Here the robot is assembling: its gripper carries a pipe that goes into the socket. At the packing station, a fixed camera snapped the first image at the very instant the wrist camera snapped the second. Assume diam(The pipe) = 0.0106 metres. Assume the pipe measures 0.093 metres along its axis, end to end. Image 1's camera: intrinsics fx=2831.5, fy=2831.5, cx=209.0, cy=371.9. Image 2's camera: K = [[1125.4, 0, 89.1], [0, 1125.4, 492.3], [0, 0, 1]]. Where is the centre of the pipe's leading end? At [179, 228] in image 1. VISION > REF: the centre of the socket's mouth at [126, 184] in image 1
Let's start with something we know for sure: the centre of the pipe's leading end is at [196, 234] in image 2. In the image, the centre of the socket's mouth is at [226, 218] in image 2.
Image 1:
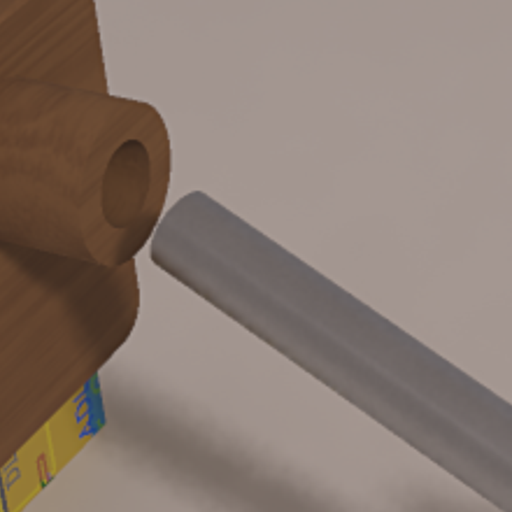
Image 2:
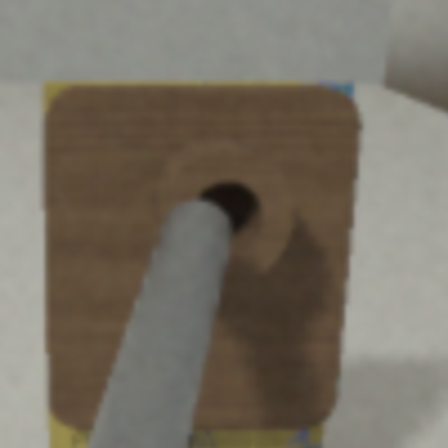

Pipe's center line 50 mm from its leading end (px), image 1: [497, 450]
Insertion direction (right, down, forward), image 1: [-0.85, -0.22, 0.48]
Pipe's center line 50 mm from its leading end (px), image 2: [142, 427]
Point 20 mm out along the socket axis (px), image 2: [242, 241]
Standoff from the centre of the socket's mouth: 11.3 mm
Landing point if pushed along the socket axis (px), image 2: [190, 221]
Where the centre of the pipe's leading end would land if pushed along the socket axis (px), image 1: [102, 210]
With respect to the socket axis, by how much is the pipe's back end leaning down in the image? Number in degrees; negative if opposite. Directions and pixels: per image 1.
19.4
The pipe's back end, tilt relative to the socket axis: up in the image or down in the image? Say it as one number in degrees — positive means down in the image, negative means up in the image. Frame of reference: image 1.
19.4
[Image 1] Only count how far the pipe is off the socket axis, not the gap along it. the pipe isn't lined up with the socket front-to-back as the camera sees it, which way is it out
forward, toward the camera
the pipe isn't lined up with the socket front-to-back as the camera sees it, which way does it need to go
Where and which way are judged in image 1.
back, away from the camera
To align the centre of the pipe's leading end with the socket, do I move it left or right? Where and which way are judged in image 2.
Right
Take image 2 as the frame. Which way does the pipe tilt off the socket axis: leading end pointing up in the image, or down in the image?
Up
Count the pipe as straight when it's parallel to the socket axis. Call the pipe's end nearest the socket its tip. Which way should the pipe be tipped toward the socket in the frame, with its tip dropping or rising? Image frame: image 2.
dropping
